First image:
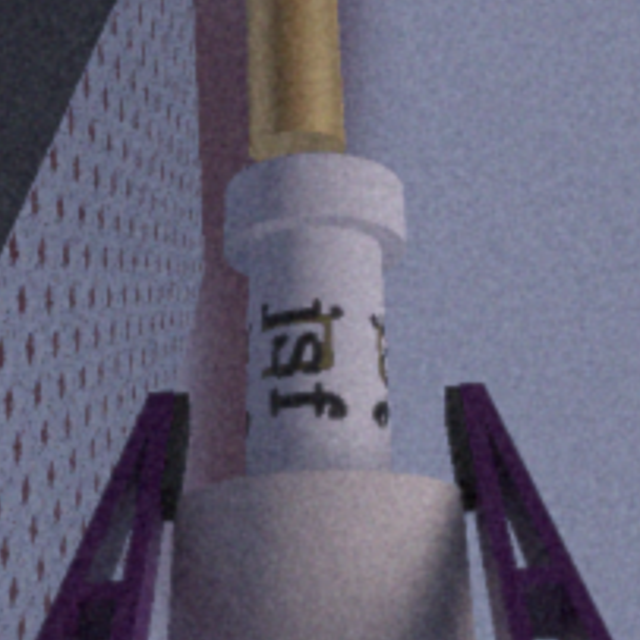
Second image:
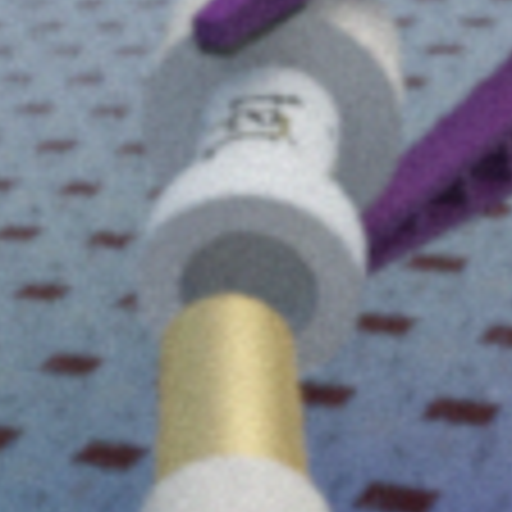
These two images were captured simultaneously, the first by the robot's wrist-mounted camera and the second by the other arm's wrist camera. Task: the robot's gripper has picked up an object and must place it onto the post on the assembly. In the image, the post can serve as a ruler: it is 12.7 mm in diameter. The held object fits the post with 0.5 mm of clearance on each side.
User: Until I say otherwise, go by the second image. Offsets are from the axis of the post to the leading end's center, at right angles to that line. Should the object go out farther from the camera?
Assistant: Yes
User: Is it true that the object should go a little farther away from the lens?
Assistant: Yes
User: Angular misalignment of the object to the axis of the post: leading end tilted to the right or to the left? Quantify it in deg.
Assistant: 6° left
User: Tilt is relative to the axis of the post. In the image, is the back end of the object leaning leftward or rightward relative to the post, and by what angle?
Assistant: Rightward, 6°
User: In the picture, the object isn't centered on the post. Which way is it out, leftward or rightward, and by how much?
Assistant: Rightward, 2 mm
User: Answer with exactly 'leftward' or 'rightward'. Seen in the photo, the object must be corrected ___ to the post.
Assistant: leftward
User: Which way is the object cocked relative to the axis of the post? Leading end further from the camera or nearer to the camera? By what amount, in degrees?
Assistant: 1° nearer
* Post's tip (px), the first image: (297, 149)
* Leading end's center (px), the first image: (314, 191)
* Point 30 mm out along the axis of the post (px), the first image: (306, 383)
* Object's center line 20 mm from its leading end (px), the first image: (316, 347)
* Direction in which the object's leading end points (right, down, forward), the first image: [-0.03, -0.84, 0.55]
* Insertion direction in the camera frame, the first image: [-0.06, -0.89, 0.46]
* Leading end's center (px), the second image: (248, 292)
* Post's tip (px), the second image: (226, 353)
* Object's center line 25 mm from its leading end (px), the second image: (264, 175)
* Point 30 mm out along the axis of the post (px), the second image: (220, 200)
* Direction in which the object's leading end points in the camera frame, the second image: [-0.07, 0.40, -0.91]
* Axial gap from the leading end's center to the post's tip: 7 mm
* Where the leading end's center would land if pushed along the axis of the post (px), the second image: (250, 331)
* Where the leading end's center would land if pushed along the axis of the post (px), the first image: (311, 141)
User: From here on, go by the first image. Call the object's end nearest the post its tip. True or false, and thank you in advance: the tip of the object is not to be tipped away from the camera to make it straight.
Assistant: True
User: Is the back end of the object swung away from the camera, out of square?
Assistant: No
